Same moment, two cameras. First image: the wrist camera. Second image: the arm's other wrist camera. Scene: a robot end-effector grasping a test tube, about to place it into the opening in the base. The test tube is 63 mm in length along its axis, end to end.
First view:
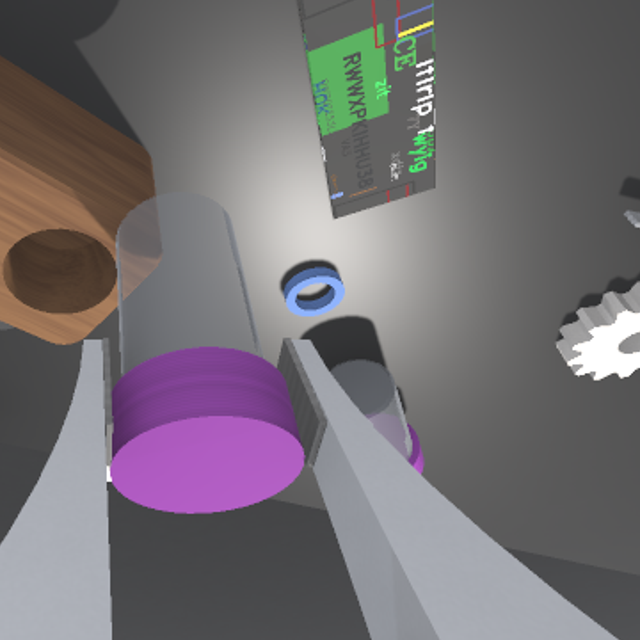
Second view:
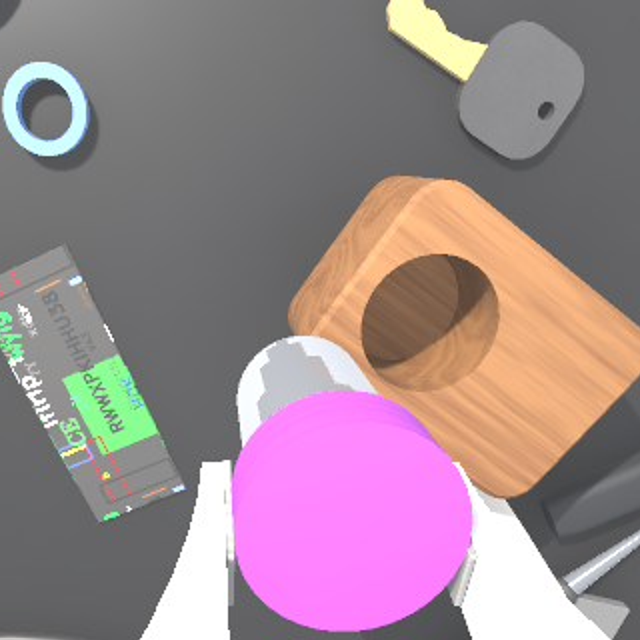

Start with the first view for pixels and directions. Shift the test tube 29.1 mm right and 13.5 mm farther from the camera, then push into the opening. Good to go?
No. That move goes the wrong way. Shift the test tube 29.1 mm left and 13.5 mm farther from the camera. Then slide it straight in.
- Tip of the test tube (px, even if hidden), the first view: [174, 238]
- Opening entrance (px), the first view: [60, 274]
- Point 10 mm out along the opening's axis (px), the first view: [58, 301]
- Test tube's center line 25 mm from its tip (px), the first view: [184, 313]
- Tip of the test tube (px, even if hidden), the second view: [299, 397]
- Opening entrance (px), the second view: [429, 325]
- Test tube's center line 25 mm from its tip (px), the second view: [315, 437]
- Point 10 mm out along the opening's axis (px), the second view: [443, 335]
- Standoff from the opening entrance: 3.9 mm
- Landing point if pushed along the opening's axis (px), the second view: [297, 392]
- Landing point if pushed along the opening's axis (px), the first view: [172, 228]

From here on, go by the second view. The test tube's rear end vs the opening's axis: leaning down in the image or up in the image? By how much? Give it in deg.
0°

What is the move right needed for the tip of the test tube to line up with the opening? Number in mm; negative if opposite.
28.2

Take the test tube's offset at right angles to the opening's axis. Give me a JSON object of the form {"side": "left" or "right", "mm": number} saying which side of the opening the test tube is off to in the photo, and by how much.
{"side": "left", "mm": 28.2}
